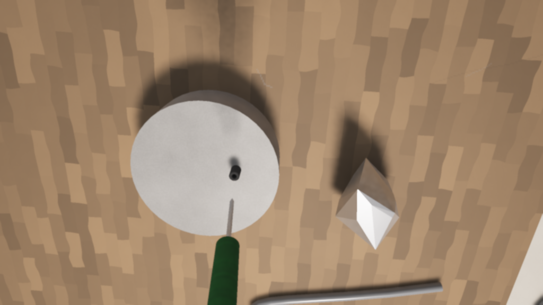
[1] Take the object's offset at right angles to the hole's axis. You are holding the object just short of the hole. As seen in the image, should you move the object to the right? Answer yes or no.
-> No

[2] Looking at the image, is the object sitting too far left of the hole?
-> No

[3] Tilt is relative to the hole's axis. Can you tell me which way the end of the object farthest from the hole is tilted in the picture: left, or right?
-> Right

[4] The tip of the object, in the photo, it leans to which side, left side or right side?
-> left
